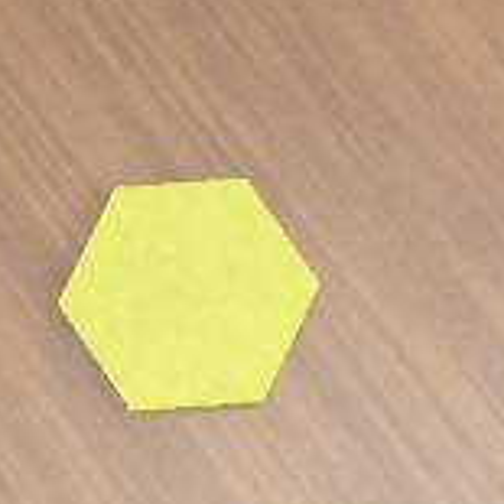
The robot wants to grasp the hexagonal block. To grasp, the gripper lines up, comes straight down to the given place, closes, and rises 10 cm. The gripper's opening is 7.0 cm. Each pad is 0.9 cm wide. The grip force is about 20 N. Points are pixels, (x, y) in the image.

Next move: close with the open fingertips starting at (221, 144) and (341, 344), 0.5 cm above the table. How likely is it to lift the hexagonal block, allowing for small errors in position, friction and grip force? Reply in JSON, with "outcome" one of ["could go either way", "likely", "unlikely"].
{"outcome": "could go either way"}
